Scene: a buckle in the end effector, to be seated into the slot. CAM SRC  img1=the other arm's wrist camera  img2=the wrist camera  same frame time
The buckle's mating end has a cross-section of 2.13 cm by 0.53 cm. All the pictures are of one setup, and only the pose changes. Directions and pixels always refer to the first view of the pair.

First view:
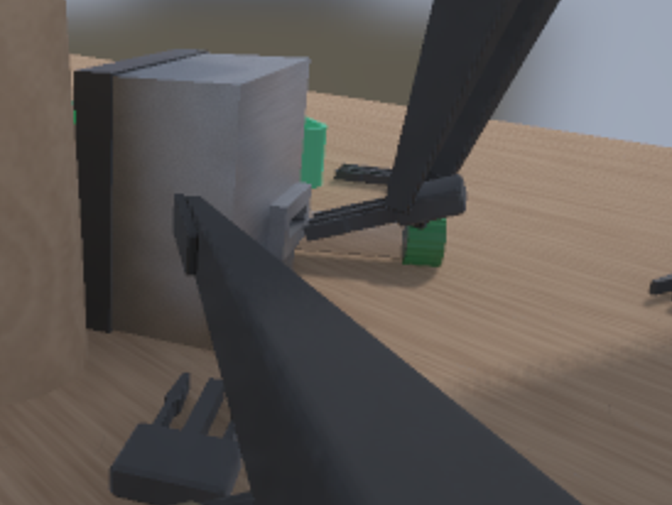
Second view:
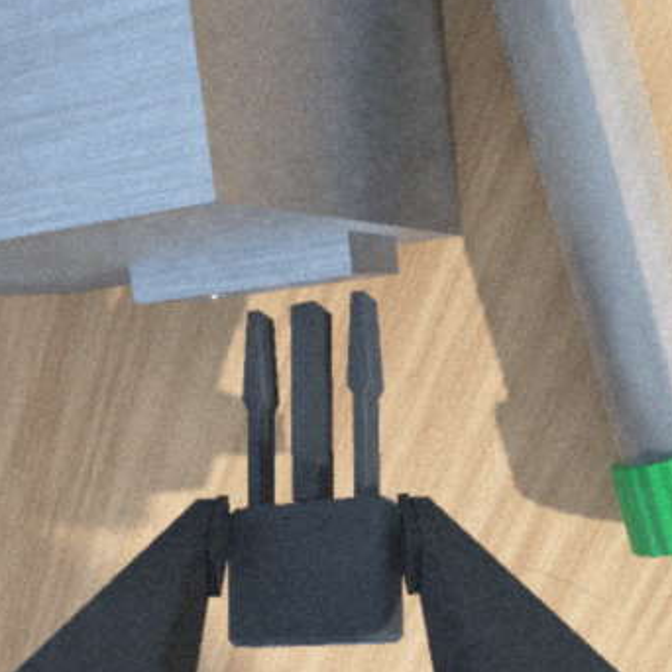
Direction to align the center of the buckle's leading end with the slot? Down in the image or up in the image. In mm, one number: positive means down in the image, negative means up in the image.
-2

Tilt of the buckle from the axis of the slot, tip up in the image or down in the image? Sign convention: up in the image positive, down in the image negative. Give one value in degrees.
-20.4

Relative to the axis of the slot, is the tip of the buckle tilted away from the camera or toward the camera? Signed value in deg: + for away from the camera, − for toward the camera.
3.5

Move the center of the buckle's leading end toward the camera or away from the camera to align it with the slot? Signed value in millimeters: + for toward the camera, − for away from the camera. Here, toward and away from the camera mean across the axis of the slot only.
6
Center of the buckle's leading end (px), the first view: [310, 227]

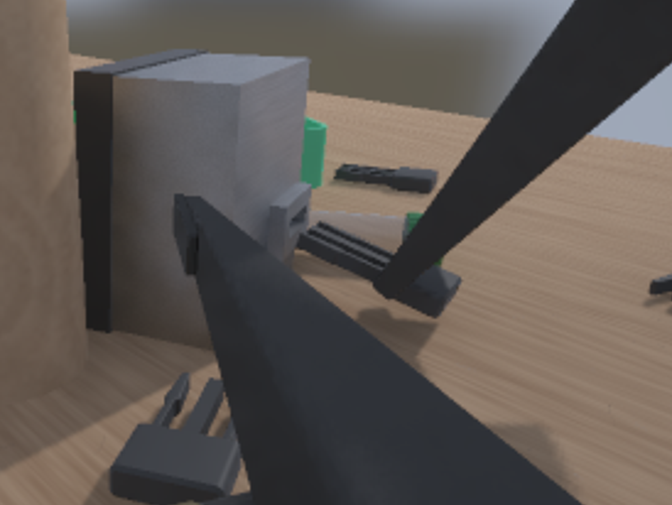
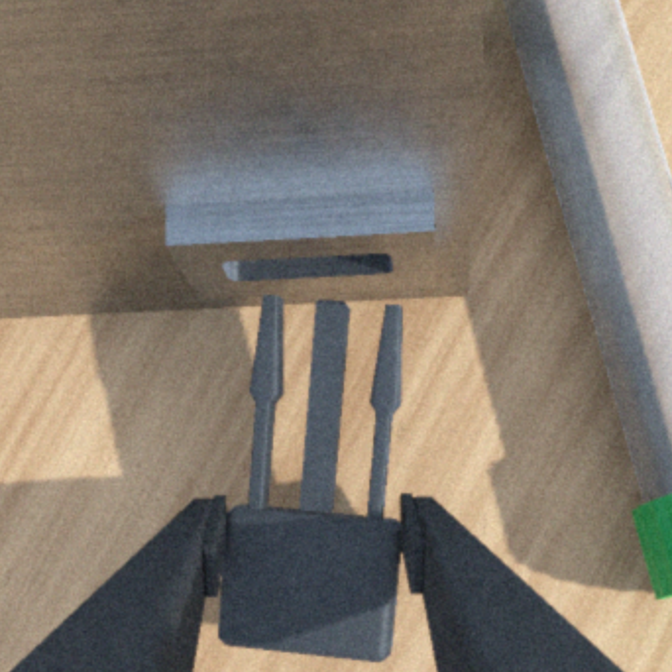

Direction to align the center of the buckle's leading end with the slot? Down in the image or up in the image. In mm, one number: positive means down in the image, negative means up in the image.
-4

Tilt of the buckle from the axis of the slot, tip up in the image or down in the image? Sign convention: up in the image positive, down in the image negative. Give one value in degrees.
16.6

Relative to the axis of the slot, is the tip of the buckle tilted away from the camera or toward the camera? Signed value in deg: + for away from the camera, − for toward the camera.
2.6

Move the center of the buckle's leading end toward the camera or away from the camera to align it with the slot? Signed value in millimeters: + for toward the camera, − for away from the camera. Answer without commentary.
4
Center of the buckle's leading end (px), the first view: [308, 232]

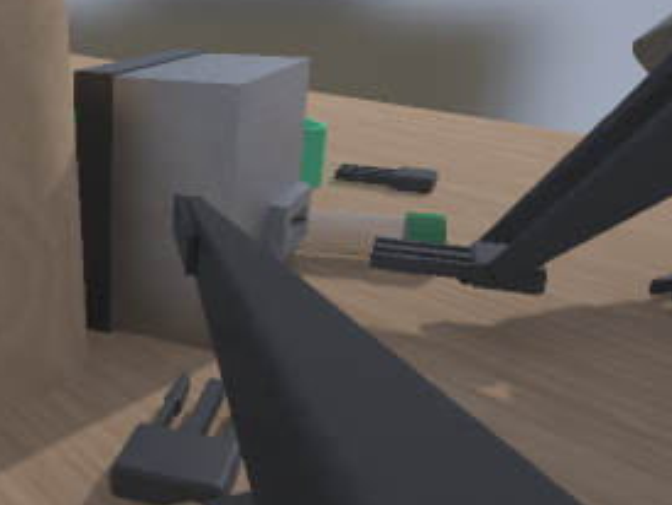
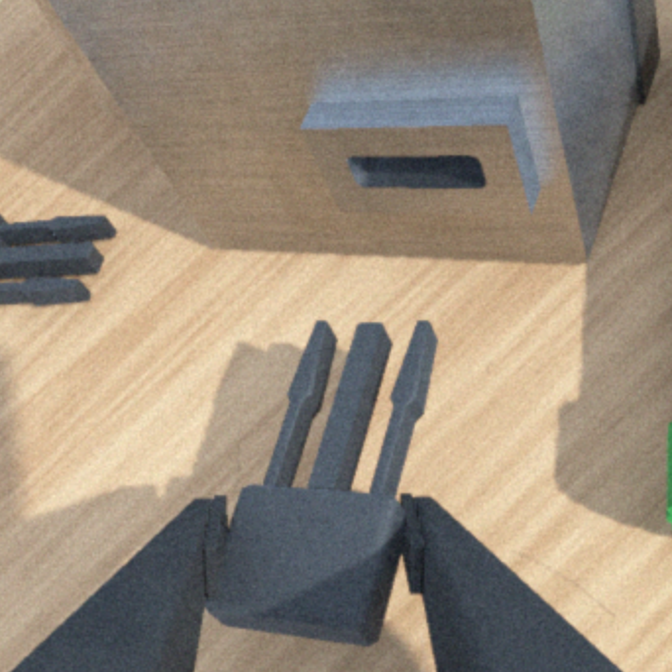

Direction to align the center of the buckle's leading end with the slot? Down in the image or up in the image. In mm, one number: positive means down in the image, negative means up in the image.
-7

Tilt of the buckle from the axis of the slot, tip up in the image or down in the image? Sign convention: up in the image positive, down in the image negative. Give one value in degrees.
-1.7

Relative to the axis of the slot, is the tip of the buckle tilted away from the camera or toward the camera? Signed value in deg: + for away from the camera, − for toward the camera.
-4.6

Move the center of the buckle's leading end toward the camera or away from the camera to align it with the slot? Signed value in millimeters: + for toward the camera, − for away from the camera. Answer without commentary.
2
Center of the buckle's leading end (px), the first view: [372, 251]

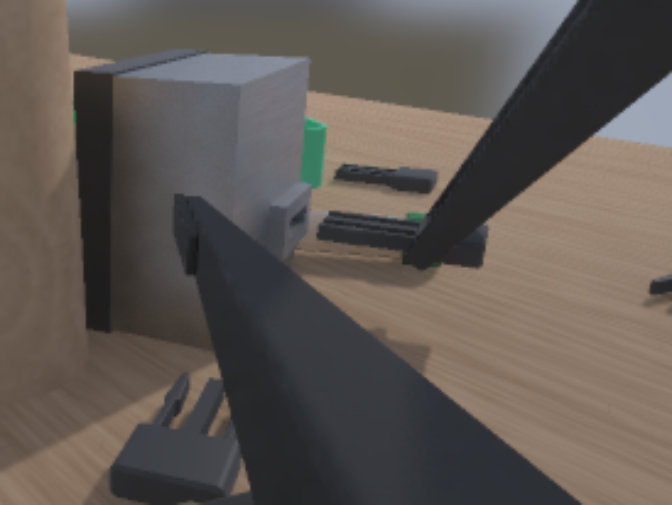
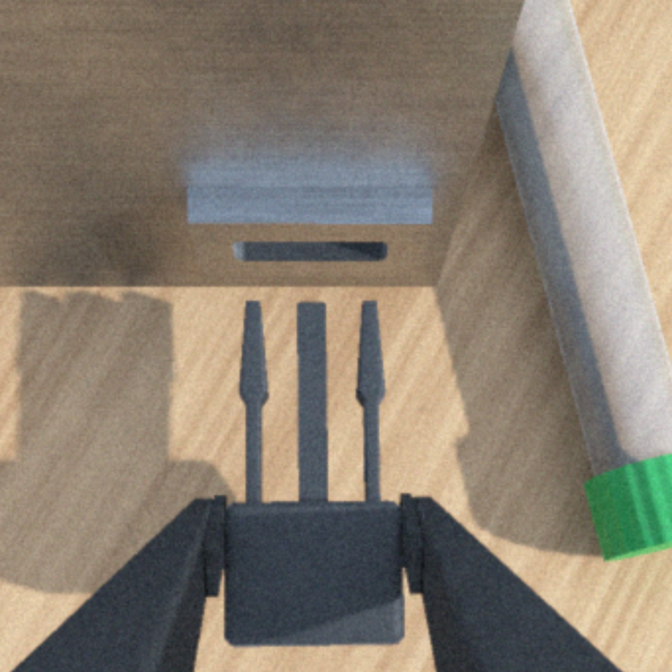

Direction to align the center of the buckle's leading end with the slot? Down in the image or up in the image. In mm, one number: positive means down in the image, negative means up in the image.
0

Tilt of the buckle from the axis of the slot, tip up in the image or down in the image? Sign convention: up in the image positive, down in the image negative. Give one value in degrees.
0.0

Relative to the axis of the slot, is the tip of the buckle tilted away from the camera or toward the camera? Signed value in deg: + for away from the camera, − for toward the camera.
0.0

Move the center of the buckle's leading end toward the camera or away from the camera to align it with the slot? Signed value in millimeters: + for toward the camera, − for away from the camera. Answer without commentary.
0
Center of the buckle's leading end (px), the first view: [323, 224]

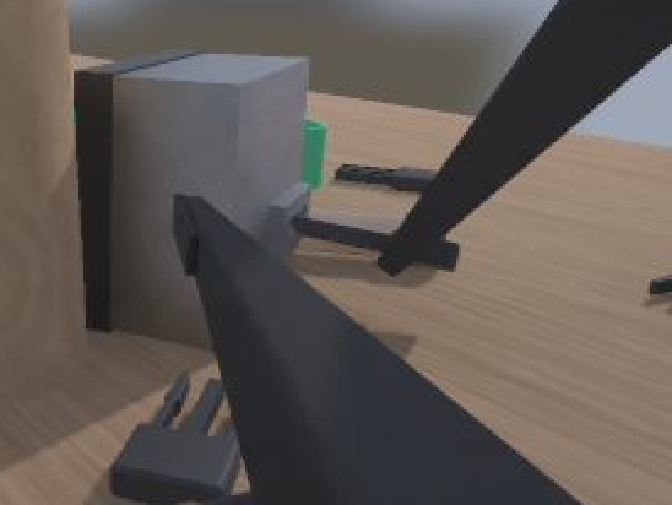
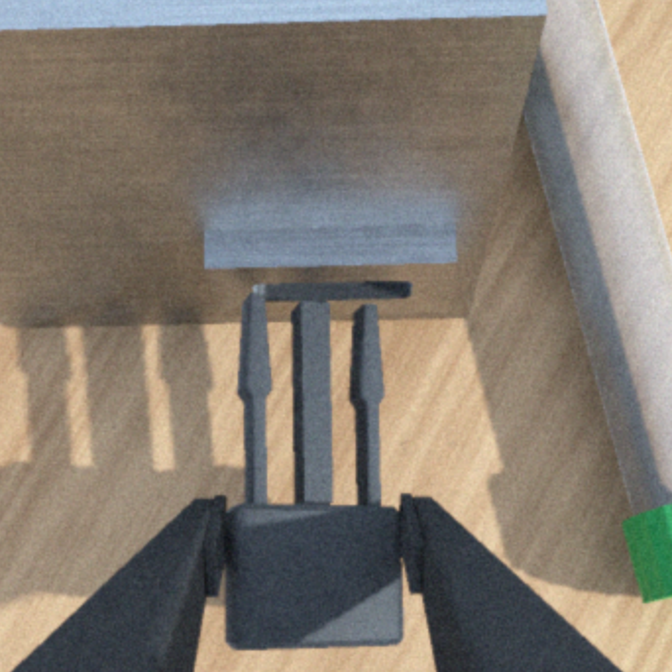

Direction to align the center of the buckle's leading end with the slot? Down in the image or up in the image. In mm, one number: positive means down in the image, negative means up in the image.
-2

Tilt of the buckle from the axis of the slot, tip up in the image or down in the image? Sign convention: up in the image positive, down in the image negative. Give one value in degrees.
3.9

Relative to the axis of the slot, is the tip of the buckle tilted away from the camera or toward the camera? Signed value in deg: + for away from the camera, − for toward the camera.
-1.3

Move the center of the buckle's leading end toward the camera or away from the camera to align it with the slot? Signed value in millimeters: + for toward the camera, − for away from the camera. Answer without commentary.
-3
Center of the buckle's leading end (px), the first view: [299, 226]

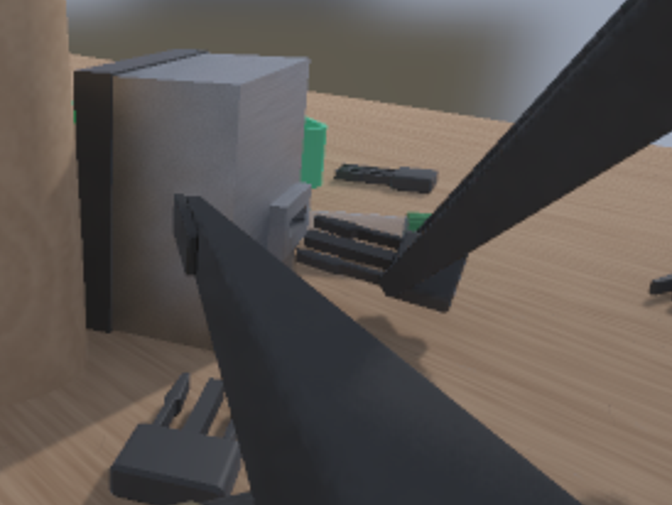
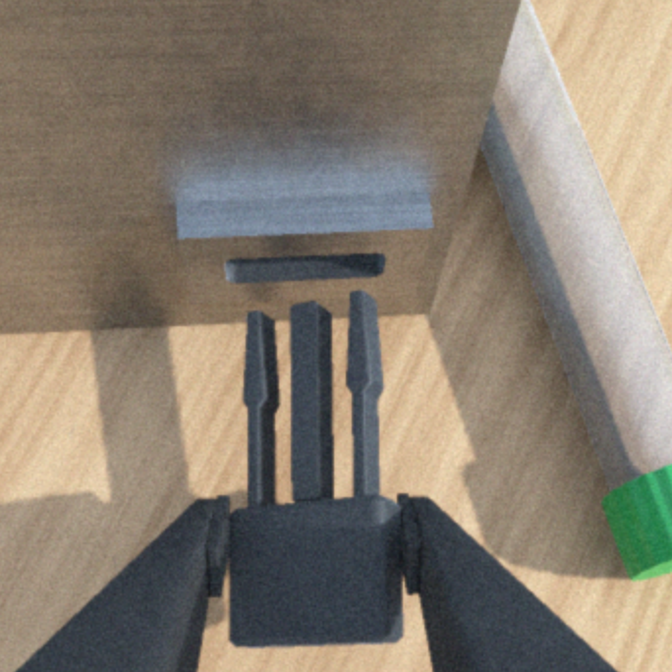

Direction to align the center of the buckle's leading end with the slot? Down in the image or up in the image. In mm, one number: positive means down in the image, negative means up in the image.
-5

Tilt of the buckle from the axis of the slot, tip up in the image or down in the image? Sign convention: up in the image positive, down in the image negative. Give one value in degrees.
7.2

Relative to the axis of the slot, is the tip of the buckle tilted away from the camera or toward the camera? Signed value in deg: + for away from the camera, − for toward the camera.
1.4

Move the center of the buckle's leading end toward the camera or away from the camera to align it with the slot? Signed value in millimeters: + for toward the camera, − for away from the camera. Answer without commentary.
2
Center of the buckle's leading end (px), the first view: [306, 237]
